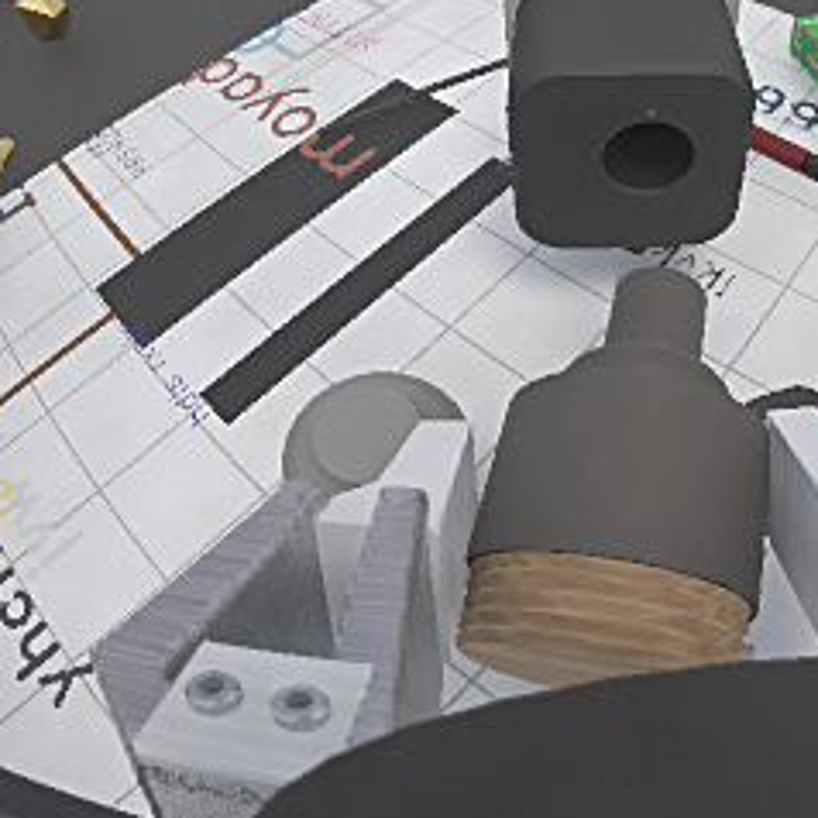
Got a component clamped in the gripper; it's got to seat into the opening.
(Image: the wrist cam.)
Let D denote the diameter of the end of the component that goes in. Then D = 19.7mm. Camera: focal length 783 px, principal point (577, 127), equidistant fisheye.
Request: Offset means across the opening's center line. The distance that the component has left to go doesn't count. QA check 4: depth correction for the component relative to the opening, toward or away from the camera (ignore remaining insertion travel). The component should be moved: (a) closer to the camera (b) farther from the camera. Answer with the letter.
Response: a
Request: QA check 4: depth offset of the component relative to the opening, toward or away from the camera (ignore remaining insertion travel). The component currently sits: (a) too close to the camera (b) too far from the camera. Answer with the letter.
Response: b
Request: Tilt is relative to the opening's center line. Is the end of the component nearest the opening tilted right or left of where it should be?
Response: right
